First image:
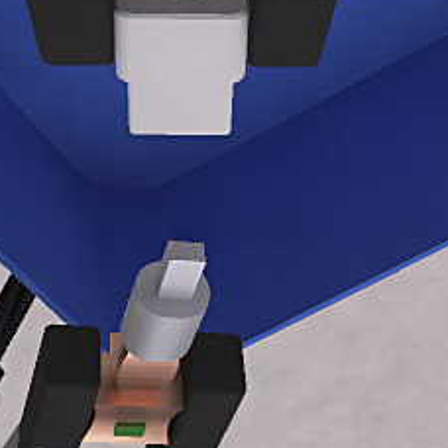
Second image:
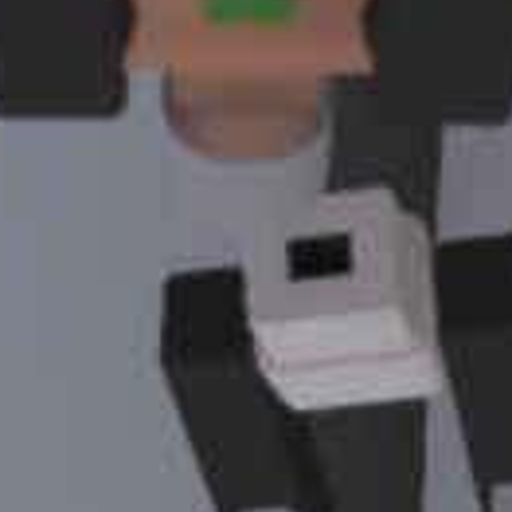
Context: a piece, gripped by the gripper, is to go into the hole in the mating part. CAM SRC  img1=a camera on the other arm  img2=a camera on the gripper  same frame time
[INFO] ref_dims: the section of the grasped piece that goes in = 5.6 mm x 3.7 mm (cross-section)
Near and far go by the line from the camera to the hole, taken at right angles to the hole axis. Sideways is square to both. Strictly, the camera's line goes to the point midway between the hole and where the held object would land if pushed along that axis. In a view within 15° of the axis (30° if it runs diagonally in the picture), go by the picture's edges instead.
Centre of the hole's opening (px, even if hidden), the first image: x=180, y=104
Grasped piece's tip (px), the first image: x=187, y=251
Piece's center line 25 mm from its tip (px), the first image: x=155, y=336
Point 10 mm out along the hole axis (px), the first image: x=179, y=150
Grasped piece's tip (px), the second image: x=245, y=211
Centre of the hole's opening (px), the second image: x=319, y=256
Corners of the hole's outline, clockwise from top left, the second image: x=286, y=239, x=349, y=232, x=353, y=274, x=289, y=281
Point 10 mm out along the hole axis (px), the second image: x=299, y=222
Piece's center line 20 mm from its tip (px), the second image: x=247, y=114
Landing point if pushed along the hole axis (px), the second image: x=308, y=310
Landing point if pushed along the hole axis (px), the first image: x=189, y=130

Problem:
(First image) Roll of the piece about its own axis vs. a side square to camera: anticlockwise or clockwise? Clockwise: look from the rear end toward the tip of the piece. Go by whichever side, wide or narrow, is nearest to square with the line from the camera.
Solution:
Clockwise

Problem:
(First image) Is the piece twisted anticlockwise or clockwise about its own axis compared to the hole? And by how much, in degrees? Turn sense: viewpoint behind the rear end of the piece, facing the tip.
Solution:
Clockwise, 4.1 degrees

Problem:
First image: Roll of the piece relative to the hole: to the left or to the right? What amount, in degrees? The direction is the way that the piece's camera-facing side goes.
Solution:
Right, 4.1 degrees

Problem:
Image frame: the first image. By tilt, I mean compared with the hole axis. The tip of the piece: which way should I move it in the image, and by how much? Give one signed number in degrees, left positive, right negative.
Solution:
11.9°

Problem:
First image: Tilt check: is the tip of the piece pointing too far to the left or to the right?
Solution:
right

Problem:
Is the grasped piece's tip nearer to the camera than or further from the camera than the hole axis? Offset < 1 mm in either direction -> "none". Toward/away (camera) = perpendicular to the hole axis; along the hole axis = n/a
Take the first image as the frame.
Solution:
Nearer

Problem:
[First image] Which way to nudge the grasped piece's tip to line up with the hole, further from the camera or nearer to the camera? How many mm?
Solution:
Further, 4.8 mm

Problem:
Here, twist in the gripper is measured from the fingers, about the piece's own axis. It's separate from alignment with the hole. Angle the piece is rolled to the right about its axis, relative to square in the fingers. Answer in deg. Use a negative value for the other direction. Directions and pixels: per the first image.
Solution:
0.0
